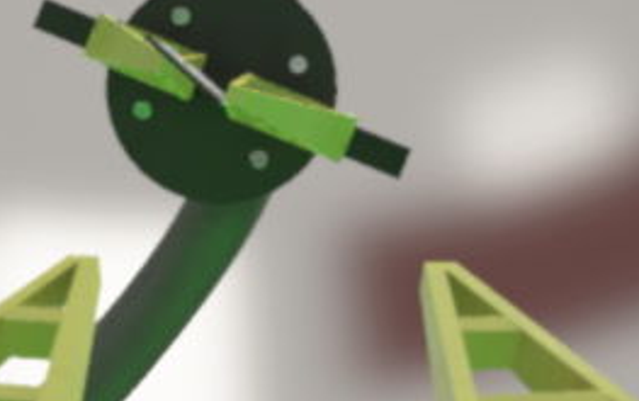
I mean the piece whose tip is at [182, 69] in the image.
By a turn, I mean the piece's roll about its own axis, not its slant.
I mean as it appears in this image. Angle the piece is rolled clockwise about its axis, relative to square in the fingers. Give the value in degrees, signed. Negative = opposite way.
19.2
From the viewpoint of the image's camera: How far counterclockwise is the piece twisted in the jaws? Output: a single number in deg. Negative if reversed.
-19.2
